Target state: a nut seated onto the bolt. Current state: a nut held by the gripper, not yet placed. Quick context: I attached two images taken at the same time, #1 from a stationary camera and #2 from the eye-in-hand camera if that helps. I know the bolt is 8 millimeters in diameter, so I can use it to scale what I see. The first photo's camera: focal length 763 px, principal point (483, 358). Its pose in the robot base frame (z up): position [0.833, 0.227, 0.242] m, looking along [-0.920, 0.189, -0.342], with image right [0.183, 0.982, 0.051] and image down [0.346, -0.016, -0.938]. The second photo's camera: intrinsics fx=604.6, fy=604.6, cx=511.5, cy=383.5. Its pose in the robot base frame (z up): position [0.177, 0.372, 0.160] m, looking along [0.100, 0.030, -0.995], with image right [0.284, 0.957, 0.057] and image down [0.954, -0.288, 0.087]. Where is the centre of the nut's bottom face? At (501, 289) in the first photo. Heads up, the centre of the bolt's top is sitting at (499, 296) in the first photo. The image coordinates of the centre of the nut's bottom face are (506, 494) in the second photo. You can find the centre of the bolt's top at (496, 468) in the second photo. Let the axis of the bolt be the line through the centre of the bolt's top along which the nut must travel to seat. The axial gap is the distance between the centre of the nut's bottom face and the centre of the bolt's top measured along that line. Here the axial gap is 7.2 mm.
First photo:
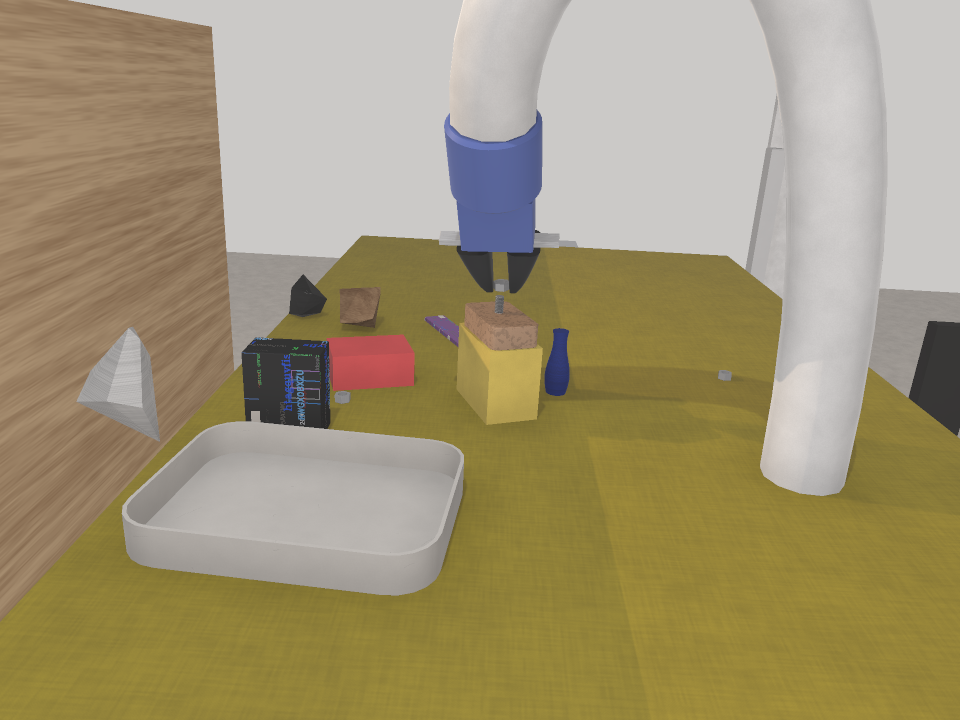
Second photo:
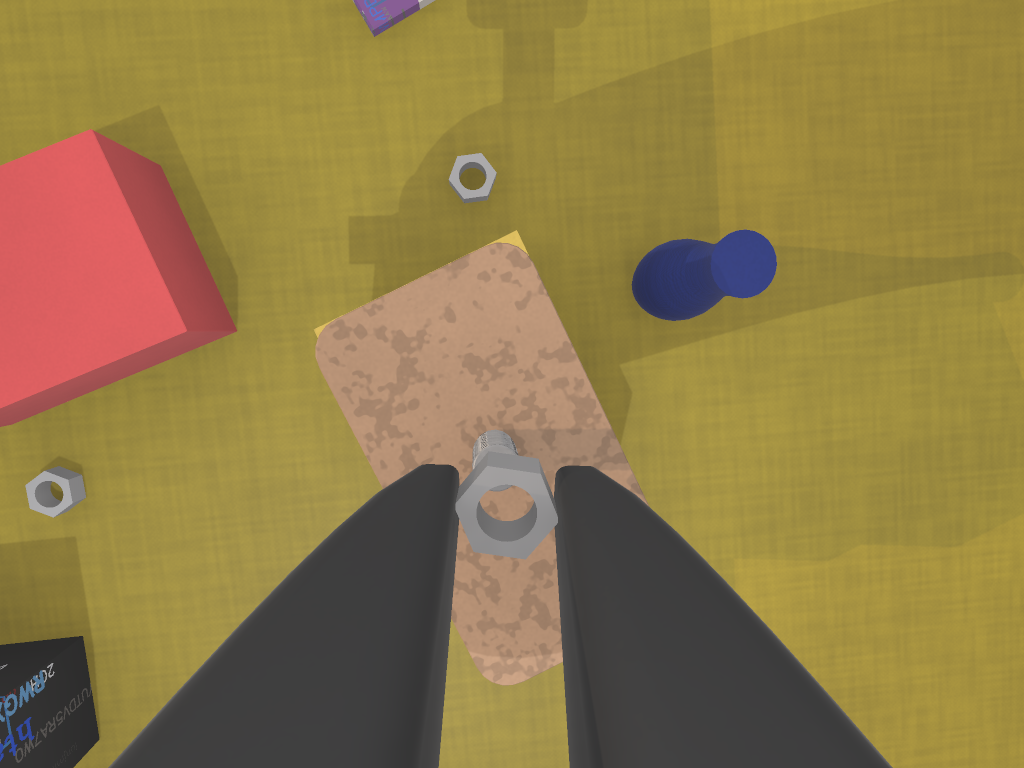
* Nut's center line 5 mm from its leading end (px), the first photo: (501, 283)
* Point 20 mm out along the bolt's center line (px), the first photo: (501, 273)
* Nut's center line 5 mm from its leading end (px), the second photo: (506, 508)
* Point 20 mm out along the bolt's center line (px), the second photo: (502, 503)
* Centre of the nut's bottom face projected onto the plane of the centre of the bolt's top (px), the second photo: (504, 482)
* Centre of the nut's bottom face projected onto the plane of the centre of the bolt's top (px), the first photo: (501, 296)

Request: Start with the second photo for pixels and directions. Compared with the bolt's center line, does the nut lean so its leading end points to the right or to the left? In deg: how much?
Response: Right, 3.0°

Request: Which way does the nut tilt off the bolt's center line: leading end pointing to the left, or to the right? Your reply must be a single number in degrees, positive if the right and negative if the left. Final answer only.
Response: 3.0

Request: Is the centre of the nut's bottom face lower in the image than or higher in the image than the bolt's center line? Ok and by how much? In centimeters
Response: Lower, 0.2 cm

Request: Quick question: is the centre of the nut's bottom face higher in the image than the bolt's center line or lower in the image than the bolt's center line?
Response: Lower

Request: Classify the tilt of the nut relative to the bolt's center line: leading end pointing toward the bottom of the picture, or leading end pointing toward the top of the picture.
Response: Up

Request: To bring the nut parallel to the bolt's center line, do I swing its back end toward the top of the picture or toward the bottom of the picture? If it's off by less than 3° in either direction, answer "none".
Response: Up

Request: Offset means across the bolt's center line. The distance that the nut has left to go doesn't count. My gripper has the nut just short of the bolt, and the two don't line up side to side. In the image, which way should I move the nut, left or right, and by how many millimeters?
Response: Left, 1 mm

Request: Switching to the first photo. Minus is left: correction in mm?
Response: -1 mm

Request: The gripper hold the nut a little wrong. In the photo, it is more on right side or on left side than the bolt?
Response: Right side
